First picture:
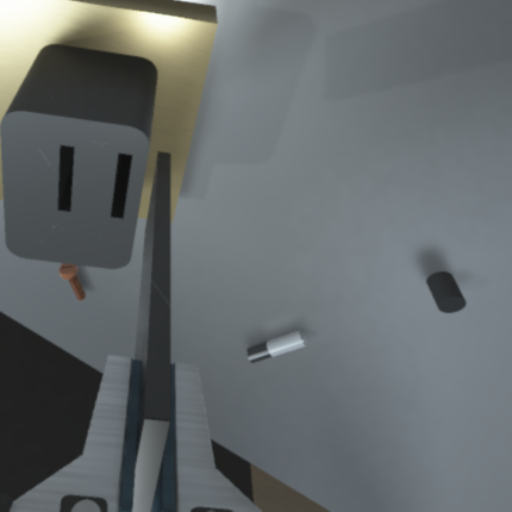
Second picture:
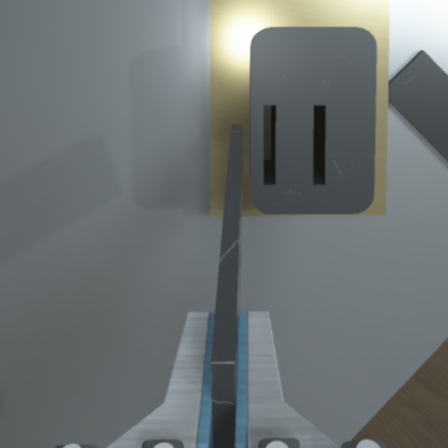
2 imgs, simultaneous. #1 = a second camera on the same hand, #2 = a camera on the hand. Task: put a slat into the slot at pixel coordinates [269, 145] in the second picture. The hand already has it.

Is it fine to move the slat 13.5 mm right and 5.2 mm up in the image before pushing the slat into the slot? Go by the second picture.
Not yet. Swing the slat's tail end 15 degrees up in the image, pivoting on its tip. Then make that move, and guide it straight in.
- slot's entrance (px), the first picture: [121, 187]
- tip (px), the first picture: [157, 192]
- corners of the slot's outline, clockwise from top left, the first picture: [118, 152], [132, 154], [123, 218], [110, 217]
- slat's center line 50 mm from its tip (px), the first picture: [152, 290]
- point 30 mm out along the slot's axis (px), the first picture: [109, 253]
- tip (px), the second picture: [237, 161]
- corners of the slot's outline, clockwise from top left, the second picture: [263, 105], [276, 105], [275, 185], [263, 185]
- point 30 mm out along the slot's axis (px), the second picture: [273, 166]
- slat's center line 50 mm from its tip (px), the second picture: [232, 248]
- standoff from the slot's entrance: 5.3 mm
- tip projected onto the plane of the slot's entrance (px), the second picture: [237, 157]
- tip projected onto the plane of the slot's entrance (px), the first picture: [158, 182]
